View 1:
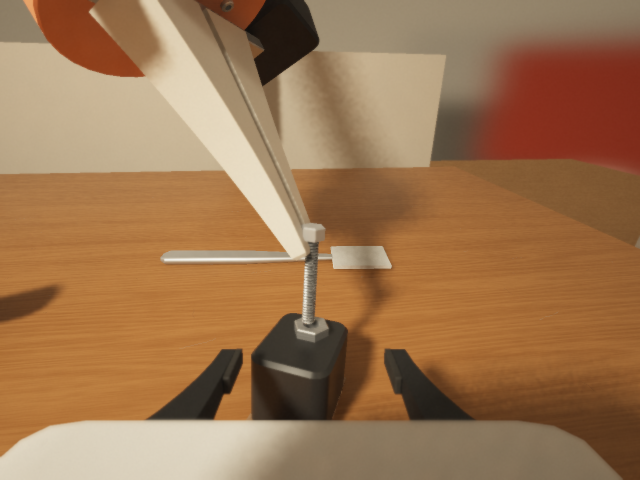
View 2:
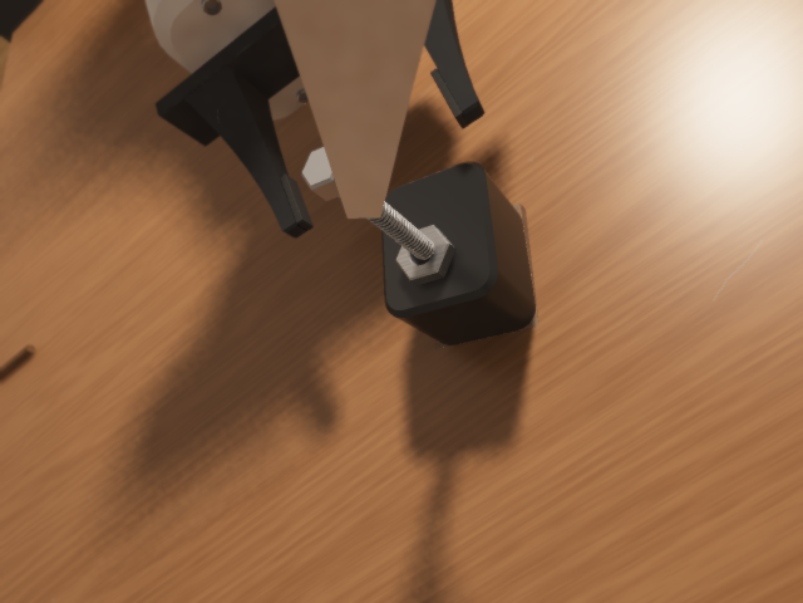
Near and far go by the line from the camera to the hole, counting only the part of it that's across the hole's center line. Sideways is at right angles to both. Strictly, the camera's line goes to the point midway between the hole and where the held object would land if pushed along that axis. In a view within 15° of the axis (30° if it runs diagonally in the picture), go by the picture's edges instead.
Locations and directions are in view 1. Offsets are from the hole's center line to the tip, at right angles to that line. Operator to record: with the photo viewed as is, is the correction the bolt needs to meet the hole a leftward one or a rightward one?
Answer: Rightward
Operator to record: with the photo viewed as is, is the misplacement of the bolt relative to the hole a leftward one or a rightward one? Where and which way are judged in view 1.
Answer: Leftward
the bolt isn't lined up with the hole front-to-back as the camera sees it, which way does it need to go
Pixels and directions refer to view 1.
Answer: forward, toward the camera
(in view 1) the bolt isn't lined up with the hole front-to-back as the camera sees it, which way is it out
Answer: back, away from the camera
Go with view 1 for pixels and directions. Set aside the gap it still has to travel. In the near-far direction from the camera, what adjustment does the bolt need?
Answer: Move it nearer the camera.
